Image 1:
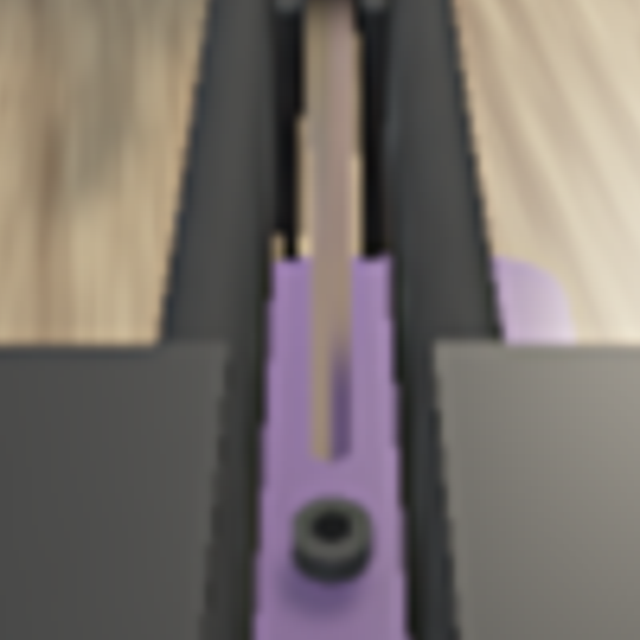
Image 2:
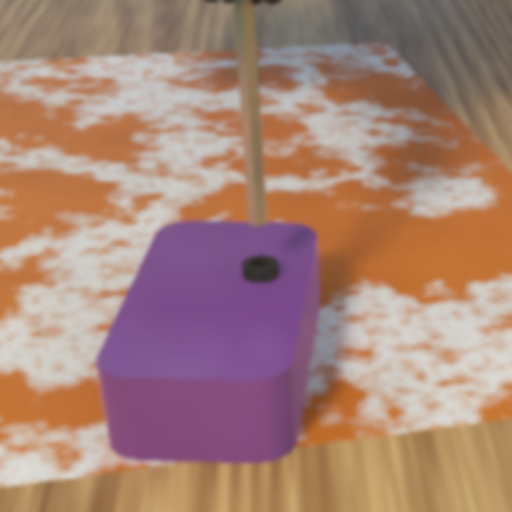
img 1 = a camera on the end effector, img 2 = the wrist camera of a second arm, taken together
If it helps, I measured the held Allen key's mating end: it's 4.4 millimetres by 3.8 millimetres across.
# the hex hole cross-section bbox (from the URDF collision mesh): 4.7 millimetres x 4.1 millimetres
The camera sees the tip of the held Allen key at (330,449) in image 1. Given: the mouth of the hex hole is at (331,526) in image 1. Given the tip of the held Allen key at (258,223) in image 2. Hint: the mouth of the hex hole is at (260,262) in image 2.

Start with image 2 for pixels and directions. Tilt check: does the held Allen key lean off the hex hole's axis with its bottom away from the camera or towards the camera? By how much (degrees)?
0 degrees
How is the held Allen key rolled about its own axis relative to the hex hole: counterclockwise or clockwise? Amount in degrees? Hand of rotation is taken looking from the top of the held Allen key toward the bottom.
Unclear from this view: somewhere between 15 degrees clockwise and 28 degrees counterclockwise. A closer look or another angle would help.
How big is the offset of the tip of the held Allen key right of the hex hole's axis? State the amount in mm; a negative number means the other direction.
0.1
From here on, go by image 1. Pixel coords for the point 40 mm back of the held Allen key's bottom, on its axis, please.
(330,71)
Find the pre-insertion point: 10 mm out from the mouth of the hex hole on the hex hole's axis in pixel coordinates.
(332,441)
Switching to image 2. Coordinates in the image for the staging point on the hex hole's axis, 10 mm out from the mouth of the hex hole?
(257,219)
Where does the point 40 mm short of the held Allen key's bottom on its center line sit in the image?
(245,29)
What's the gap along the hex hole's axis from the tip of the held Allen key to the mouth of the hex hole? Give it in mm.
9.0 mm
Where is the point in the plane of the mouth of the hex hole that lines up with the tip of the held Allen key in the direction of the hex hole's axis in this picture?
(260,262)
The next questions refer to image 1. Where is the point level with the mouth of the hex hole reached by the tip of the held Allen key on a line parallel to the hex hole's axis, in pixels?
(330,526)
